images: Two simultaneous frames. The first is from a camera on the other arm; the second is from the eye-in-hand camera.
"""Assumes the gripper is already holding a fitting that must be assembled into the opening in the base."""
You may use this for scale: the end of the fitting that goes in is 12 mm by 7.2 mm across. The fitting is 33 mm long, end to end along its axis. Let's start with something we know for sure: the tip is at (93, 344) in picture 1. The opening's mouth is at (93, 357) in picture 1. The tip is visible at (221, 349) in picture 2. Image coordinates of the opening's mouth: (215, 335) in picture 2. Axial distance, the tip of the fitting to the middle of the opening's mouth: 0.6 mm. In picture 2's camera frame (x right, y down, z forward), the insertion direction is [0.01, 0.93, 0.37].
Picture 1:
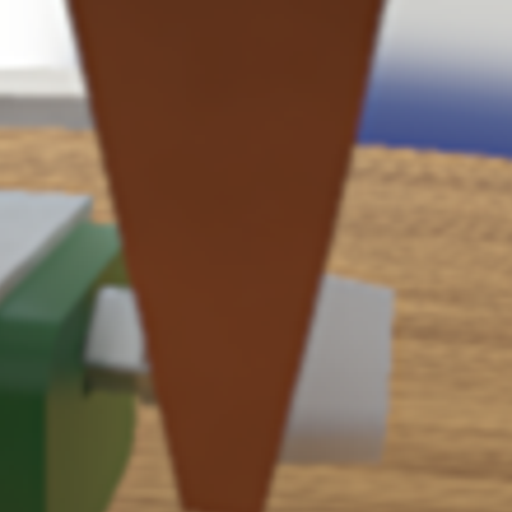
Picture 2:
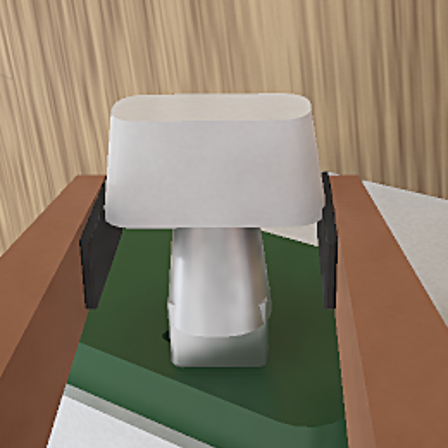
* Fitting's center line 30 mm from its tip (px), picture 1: (358, 370)
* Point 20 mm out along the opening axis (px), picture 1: (264, 373)
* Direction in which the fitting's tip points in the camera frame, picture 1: [-0.98, -0.11, 0.18]
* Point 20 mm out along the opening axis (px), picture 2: (209, 200)
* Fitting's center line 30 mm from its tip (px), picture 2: (212, 133)
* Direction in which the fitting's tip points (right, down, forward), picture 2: [0.01, 0.93, 0.37]
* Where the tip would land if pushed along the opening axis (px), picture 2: (221, 352)
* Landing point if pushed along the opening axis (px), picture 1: (88, 344)
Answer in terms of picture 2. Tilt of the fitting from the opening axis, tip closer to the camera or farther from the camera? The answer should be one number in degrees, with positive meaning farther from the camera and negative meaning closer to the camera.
0
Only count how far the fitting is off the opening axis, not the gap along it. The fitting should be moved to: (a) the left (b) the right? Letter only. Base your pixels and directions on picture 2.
a
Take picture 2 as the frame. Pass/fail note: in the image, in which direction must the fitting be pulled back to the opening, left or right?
Left
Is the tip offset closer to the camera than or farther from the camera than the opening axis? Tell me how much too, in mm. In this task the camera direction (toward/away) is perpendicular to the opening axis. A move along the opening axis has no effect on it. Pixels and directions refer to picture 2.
Closer, 3.5 mm
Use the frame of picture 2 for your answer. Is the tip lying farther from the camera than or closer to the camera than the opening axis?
Closer
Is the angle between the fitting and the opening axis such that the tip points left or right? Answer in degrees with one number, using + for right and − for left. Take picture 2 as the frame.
0
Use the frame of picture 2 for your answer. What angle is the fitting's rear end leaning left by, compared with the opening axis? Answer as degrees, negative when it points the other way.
0
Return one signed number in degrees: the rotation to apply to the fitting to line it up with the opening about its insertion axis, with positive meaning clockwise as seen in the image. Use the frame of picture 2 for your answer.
29
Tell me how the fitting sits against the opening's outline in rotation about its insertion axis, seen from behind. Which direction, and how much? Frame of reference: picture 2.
Counterclockwise, 29 degrees
